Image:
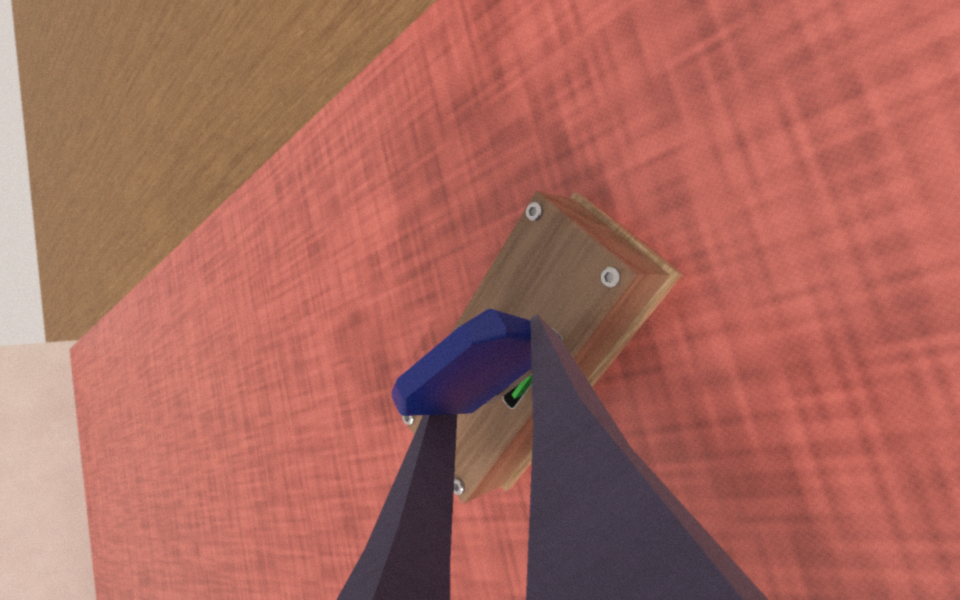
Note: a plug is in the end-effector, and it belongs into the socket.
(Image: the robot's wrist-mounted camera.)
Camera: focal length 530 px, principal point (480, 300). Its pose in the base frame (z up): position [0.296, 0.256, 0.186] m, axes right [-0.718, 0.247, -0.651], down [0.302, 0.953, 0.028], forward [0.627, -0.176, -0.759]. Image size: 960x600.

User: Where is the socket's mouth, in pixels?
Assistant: (531, 370)
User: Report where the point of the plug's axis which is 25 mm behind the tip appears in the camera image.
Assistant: (485, 368)
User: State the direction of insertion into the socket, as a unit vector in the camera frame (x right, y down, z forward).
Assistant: [0.65, -0.03, 0.76]
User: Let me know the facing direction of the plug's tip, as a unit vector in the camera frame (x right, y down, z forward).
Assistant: [0.51, 0.16, 0.84]
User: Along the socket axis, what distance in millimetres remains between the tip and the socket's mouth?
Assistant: 5.3 mm
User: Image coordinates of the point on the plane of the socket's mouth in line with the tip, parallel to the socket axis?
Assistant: (531, 370)
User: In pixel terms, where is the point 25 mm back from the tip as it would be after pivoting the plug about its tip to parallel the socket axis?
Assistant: (474, 382)
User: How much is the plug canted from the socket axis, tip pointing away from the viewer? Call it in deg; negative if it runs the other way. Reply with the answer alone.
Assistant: +12
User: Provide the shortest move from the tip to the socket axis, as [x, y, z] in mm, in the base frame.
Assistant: [0.0, 0.0, 0.0]
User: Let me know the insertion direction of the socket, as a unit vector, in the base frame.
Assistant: [0.00, 0.00, -1.00]
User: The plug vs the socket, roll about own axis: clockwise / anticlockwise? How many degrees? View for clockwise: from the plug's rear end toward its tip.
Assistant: 12 deg clockwise
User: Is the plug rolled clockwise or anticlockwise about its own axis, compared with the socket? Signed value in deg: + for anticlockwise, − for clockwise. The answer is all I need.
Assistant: -12
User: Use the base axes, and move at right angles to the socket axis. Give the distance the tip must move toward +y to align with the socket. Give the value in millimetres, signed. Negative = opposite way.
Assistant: 0.0
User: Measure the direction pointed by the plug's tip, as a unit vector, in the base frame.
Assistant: [0.21, 0.13, -0.97]
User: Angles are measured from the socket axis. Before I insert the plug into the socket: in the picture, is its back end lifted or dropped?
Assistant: Lifted
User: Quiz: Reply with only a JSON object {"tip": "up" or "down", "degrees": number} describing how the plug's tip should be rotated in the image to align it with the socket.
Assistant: {"tip": "up", "degrees": 8}
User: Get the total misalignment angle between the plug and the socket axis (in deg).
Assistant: 14
